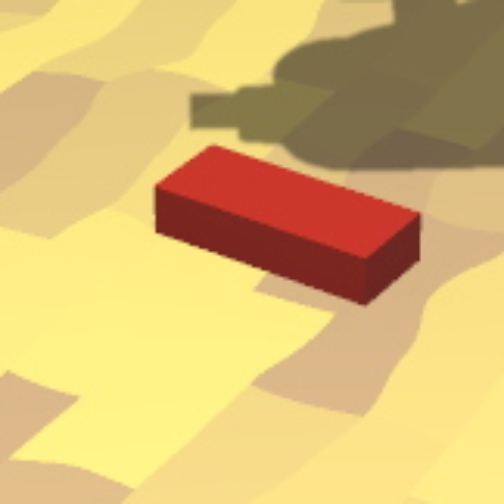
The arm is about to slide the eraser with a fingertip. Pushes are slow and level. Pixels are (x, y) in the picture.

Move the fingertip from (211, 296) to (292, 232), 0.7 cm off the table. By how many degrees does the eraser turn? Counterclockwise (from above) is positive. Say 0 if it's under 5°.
31
